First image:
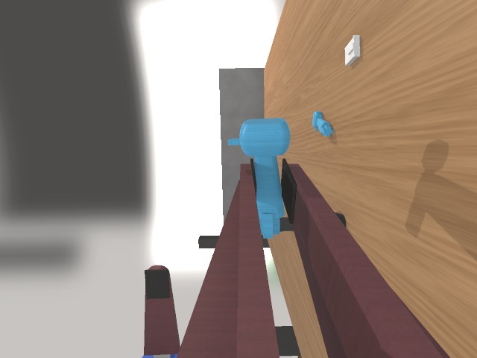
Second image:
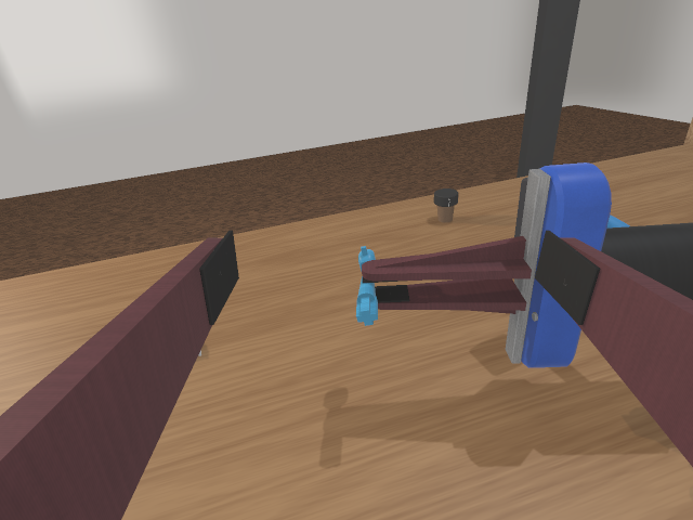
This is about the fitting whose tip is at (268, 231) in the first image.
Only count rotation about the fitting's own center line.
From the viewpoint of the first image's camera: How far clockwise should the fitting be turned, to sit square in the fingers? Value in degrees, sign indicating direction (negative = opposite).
-8
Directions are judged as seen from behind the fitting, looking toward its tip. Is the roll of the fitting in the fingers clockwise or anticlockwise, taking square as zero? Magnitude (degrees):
8° clockwise
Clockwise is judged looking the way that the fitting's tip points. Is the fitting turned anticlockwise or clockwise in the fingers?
Clockwise
